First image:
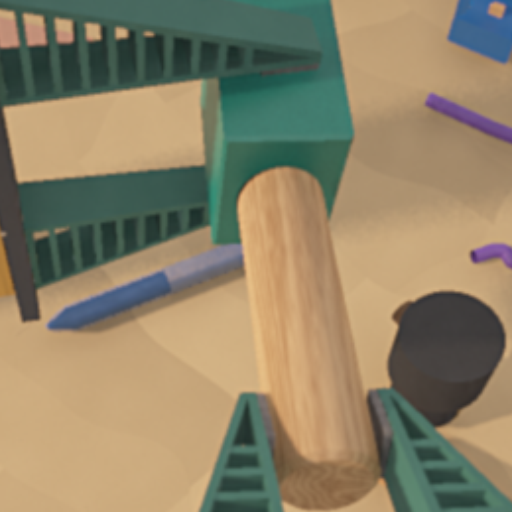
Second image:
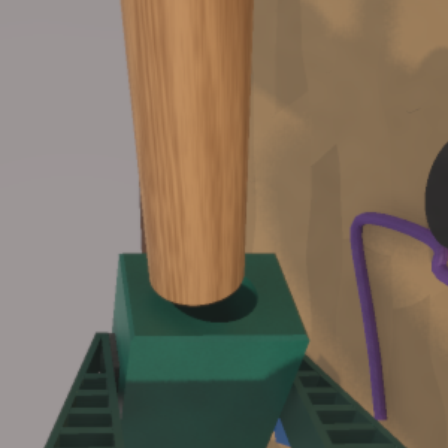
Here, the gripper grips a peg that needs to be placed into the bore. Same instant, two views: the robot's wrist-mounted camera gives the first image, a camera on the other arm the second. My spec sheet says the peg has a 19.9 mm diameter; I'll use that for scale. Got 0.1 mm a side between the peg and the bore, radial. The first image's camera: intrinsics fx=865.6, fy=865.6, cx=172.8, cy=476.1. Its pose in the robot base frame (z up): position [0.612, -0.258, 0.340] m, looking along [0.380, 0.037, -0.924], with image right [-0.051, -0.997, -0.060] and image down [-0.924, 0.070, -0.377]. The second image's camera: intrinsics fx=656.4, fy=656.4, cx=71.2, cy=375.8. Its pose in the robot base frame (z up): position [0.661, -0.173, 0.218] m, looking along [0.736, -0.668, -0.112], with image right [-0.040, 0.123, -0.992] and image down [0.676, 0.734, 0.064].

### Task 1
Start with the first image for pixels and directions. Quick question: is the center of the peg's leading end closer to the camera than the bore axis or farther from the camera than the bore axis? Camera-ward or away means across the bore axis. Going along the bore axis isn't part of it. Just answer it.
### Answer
Closer

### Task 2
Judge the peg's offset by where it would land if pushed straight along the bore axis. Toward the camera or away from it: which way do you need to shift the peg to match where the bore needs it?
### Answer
Away

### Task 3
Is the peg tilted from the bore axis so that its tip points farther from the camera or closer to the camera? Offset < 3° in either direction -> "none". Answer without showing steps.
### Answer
Farther
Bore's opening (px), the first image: x=277, y=198
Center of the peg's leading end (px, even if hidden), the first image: x=279, y=200
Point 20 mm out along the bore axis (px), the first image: x=286, y=265
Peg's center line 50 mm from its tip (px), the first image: x=305, y=357
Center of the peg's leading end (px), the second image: x=196, y=277
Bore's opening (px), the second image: x=211, y=291
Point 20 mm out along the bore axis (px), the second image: x=229, y=214
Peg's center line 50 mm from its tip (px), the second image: x=187, y=38
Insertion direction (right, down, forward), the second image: [-0.02, 0.67, 0.74]
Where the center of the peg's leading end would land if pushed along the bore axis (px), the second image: x=193, y=293
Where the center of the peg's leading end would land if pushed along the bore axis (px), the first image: x=277, y=185
